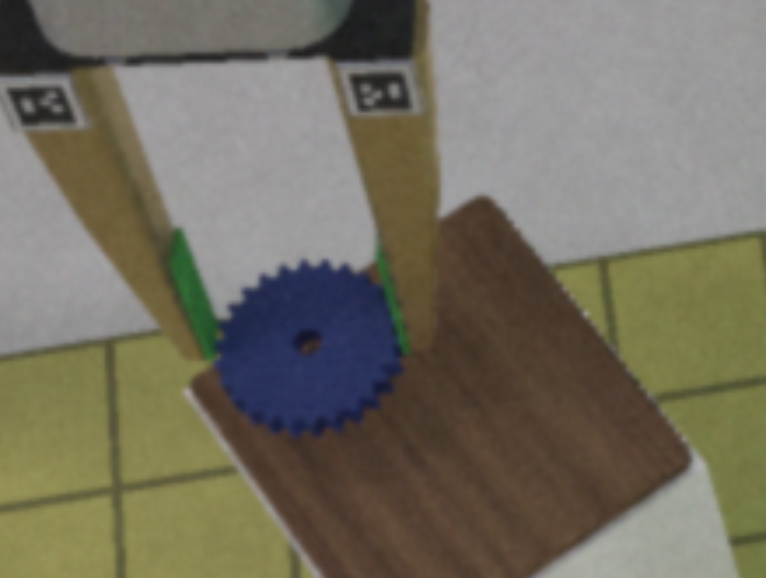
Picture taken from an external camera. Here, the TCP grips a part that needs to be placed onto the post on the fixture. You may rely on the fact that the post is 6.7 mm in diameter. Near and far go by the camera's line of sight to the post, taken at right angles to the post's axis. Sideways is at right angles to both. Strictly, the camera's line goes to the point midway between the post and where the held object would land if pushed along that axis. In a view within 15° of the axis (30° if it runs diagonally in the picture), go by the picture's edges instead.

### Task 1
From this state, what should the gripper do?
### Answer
It's lined up and straight, so slide it straight on.
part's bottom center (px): (314,354)
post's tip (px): (314,354)
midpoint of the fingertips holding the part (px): (311,340)
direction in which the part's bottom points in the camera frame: [0.01, 0.39, 0.92]
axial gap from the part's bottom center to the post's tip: 0.4 mm
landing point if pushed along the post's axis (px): (315,355)
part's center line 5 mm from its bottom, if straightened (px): (309,345)
